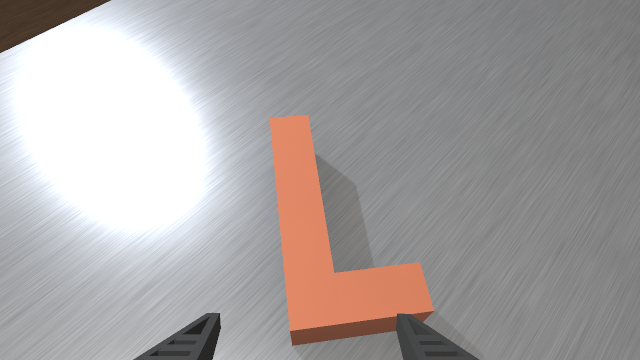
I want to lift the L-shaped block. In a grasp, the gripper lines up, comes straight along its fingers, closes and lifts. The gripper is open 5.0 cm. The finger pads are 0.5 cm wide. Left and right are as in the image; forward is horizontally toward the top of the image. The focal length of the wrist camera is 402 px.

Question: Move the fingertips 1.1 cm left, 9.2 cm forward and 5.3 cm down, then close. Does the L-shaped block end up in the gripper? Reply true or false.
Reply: false

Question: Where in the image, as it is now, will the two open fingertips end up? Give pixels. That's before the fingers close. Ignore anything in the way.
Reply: (241, 163) and (337, 164)

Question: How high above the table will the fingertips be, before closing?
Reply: 3.8 cm

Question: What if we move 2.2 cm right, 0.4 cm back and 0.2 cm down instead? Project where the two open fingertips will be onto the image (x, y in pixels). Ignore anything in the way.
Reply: (298, 337) and (473, 337)

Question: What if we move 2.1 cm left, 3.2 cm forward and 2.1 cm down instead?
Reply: (185, 245) and (321, 246)
